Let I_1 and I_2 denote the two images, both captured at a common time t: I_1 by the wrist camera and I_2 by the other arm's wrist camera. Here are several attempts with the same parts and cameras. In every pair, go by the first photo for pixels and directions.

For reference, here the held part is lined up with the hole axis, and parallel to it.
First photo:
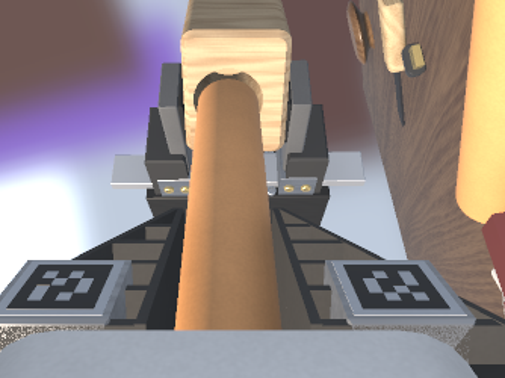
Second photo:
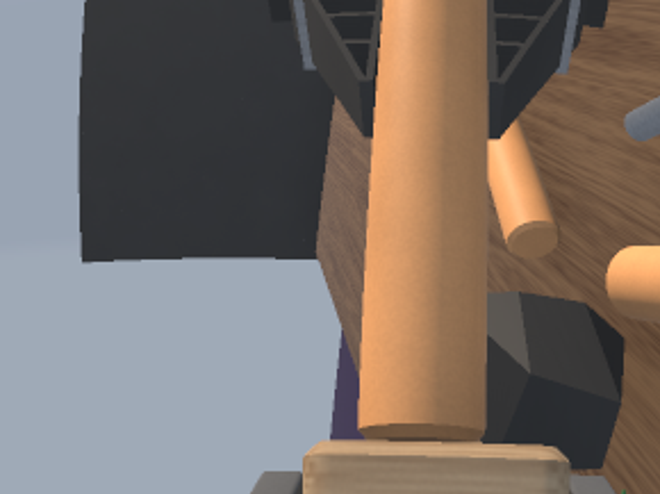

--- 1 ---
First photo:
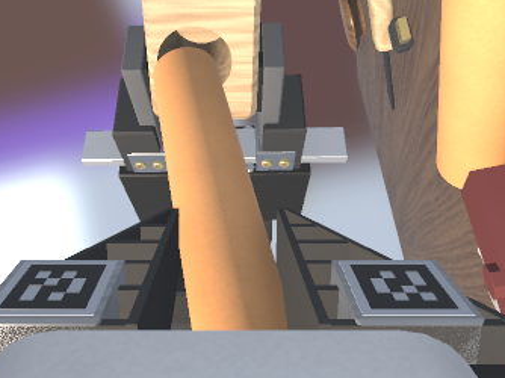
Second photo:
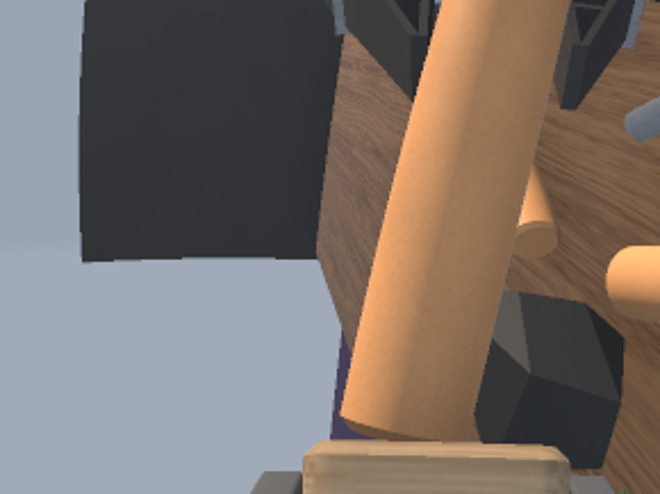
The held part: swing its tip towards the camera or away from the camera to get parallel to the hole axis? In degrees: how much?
Away, 10.6 deg

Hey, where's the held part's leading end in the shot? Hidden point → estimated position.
(184, 70)

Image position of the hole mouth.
(194, 62)

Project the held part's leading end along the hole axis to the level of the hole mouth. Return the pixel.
(185, 66)

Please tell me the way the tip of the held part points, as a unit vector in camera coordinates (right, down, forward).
[-0.20, -0.72, 0.66]

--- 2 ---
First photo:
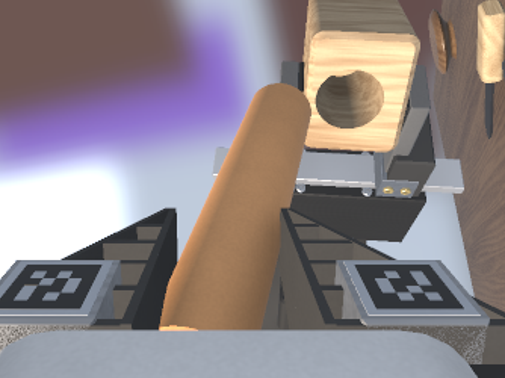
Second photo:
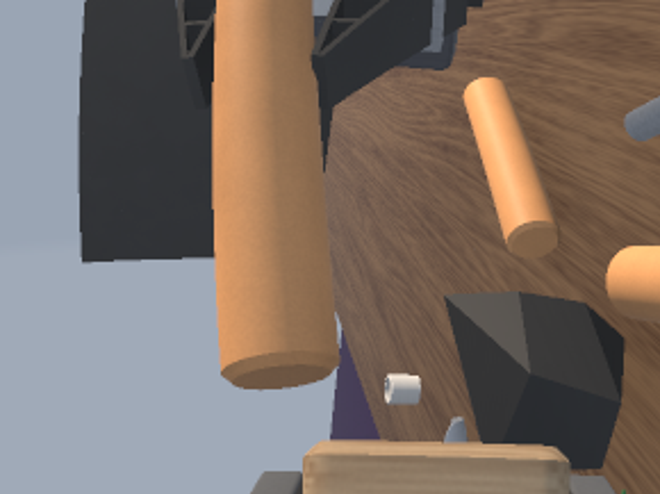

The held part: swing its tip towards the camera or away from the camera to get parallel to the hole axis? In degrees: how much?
Towards, 1.6 deg

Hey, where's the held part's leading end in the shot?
(281, 108)

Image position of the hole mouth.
(349, 100)

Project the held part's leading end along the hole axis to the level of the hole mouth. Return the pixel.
(282, 90)

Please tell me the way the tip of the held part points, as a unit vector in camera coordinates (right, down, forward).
[0.25, -0.54, 0.80]

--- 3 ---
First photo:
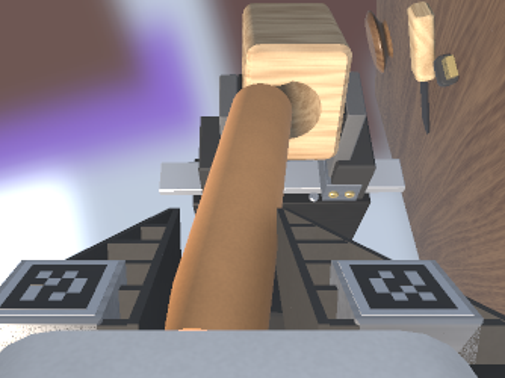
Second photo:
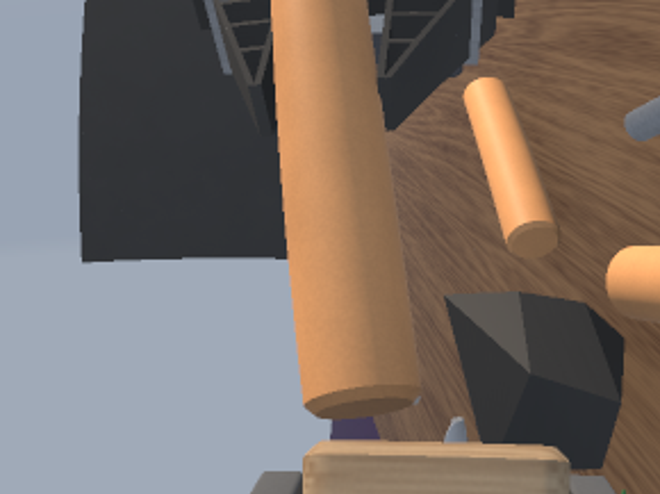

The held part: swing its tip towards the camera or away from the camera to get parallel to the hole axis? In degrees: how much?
Towards, 2.3 deg

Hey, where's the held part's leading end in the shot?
(262, 108)

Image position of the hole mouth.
(288, 111)

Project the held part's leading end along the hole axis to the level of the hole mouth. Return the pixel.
(260, 96)

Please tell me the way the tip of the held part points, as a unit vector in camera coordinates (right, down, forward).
[0.16, -0.54, 0.83]
